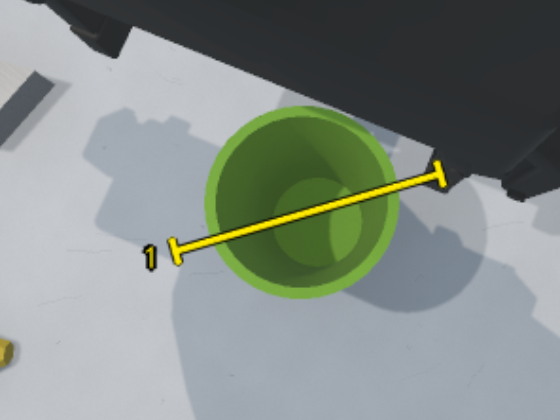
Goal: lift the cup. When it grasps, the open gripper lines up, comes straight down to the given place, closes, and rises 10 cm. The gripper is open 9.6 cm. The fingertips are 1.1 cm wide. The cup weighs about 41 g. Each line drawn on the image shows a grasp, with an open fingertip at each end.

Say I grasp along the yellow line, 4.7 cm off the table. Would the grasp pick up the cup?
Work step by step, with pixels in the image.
Open fingertips: (175, 251) and (440, 173)
Way in: clear.
The fingers overlap it by 2.8 cm from their tips.
Width at the pads: 5.8 cm
Once gripped, the pads press on it head-on.
Weight: about 41 g
Center of mass: (311, 213), 0.2 cm horizontally from the middle of where it's gripped
The pads can hold that.
Answer: Yes.
